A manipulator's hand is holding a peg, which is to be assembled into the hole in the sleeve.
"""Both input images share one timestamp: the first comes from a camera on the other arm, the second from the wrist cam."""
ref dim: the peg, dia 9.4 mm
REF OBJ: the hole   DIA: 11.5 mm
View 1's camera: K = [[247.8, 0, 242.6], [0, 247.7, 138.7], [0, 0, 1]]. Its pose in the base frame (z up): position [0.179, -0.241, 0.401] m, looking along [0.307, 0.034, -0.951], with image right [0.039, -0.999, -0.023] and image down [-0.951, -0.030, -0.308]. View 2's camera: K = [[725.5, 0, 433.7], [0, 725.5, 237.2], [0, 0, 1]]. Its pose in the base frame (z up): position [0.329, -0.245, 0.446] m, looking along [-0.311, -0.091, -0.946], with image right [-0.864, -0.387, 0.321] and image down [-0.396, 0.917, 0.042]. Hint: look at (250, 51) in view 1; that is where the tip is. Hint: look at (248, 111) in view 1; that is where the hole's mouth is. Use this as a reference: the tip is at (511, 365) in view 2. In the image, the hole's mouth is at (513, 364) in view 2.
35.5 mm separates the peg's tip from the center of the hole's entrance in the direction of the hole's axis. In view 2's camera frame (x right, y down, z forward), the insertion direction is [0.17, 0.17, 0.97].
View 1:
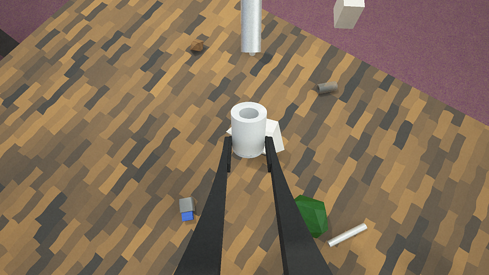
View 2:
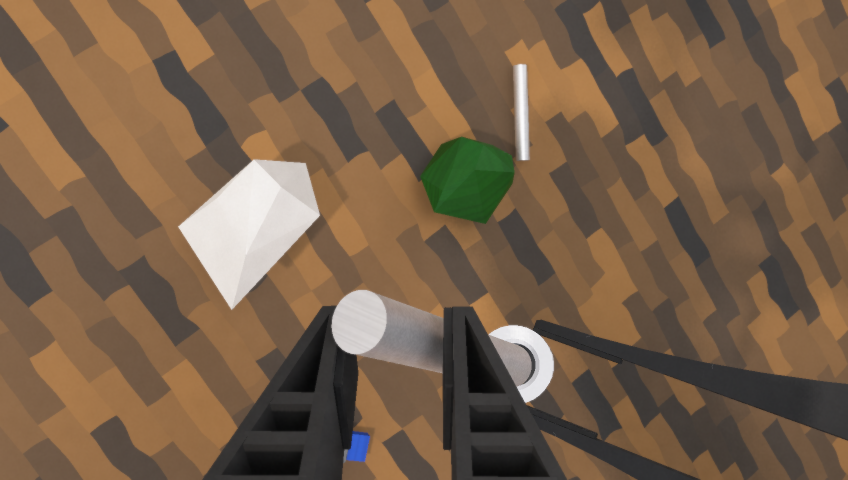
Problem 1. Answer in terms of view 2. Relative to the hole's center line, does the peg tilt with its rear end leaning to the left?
yes

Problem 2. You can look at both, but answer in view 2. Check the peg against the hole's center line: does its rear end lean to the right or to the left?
left

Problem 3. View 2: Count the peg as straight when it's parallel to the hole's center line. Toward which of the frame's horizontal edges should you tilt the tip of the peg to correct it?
Toward the top edge

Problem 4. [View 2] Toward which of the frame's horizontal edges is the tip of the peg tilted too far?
Toward the bottom edge
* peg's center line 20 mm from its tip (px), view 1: (251, 3)
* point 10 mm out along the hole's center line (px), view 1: (249, 96)
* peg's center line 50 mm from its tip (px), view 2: (400, 333)
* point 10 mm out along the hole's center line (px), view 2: (511, 364)
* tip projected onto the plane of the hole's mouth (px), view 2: (520, 365)
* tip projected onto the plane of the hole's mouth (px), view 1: (249, 113)
